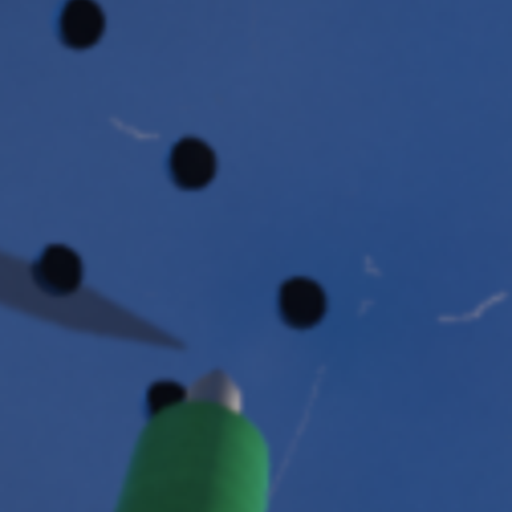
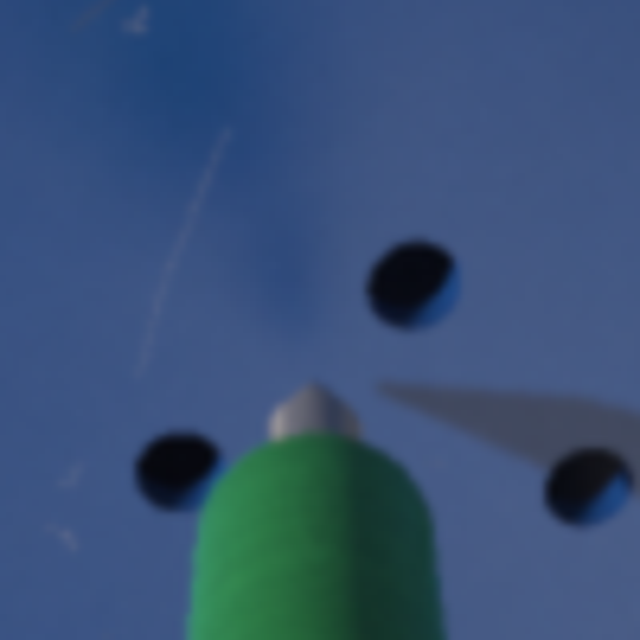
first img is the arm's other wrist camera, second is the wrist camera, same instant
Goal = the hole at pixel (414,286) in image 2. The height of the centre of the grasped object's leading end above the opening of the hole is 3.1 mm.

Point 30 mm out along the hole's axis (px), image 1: [100, 487]
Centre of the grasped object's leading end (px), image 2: [315, 386]
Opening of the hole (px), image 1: [166, 405]
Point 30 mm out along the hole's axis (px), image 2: [491, 520]
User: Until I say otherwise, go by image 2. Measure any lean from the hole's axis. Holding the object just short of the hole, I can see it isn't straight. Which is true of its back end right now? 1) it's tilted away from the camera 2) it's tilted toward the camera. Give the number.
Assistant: 2
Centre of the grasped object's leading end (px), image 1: [219, 370]
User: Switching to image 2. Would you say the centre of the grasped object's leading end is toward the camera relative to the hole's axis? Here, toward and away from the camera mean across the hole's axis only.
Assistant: No
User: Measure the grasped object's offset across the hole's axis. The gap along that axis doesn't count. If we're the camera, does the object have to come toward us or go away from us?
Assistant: toward us
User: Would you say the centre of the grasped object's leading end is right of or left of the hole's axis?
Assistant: Left
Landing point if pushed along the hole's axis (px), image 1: [224, 364]
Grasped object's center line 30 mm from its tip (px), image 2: [316, 581]
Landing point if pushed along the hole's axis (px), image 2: [309, 365]
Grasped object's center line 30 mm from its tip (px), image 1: [196, 485]
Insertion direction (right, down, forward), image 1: [0.11, -0.17, 0.98]
